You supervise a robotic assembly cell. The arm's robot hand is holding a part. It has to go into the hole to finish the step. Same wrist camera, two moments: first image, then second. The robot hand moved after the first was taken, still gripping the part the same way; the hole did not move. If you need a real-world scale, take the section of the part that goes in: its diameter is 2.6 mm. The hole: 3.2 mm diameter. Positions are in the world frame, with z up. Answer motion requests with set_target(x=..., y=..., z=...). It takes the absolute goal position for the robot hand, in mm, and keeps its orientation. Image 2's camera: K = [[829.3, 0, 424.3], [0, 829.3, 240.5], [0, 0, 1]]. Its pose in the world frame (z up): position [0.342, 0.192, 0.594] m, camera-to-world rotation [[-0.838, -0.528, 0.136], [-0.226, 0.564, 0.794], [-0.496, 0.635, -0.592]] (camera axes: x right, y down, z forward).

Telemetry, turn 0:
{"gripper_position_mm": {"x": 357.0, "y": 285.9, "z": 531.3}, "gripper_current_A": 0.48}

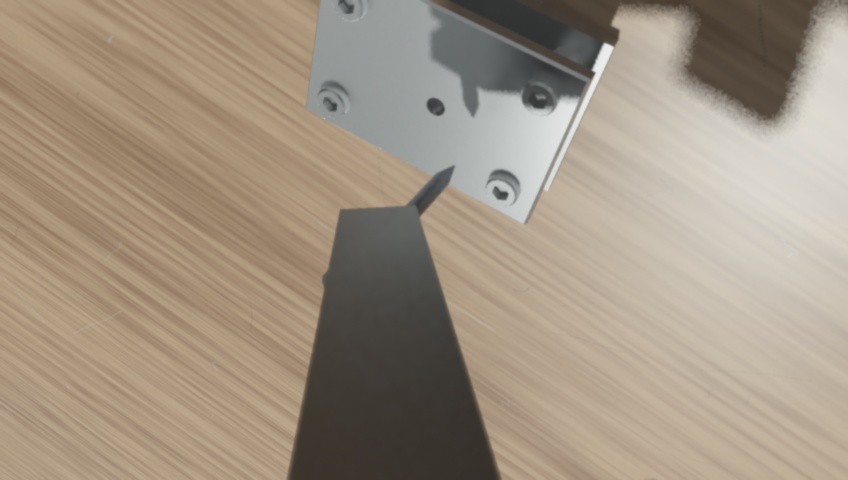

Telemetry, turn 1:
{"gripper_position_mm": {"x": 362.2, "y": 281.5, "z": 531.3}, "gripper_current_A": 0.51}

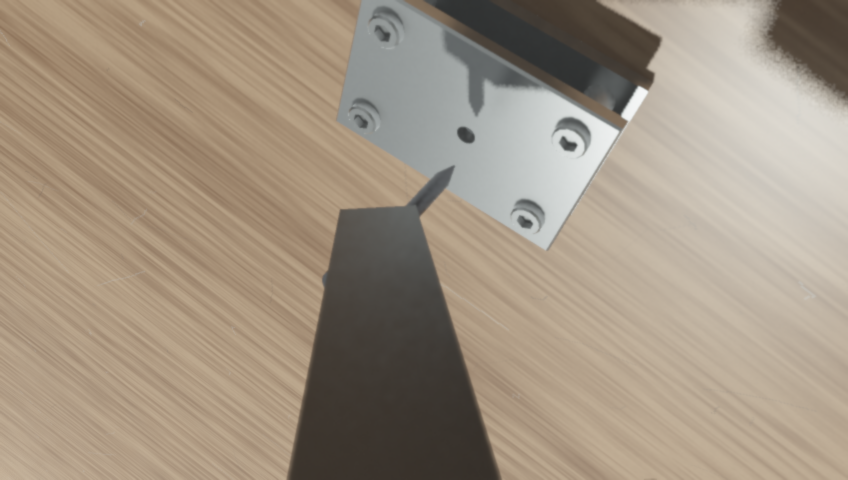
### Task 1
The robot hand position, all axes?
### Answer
{"x": 362.2, "y": 281.5, "z": 531.3}

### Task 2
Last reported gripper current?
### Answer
0.51 A
